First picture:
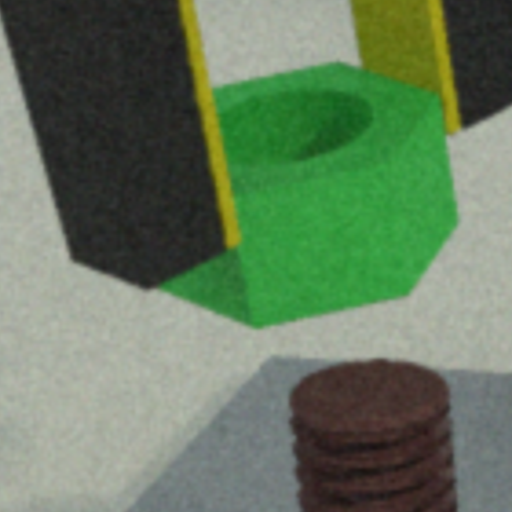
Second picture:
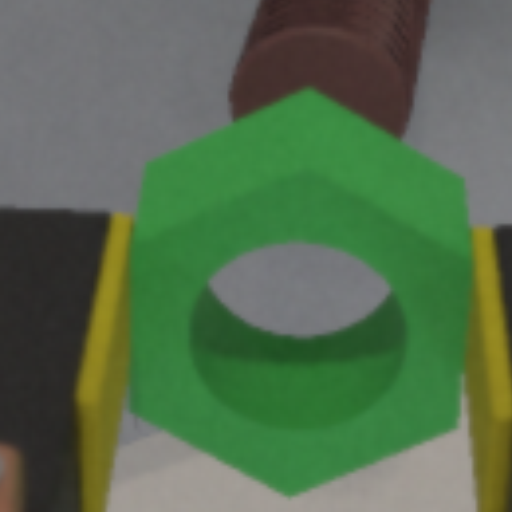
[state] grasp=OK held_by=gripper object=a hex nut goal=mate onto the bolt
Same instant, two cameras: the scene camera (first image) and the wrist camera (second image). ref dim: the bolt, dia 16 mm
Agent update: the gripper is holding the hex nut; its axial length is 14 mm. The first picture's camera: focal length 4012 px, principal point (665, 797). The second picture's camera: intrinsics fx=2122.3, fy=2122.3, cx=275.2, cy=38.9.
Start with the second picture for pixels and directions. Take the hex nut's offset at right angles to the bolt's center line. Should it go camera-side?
Yes.

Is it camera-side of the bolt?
No.

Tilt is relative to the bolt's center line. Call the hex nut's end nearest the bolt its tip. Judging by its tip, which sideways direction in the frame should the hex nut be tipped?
Right

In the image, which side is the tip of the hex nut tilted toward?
Left
